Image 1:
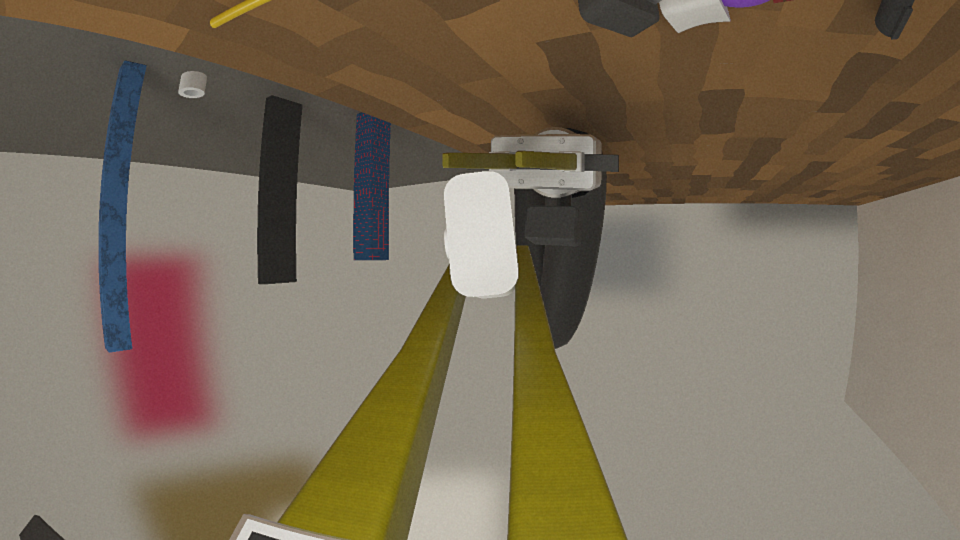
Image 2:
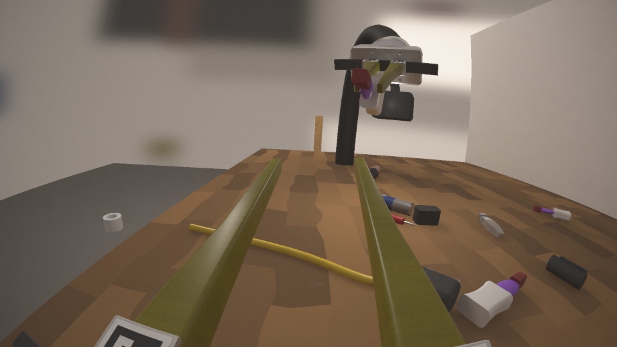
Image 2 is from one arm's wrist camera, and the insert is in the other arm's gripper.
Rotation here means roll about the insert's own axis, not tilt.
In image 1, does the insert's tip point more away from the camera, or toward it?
away

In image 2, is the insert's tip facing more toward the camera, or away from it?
toward

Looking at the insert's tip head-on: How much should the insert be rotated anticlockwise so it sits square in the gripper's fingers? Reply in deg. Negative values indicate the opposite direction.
6

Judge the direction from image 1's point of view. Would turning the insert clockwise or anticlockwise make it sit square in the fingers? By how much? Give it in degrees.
clockwise, 6 deg
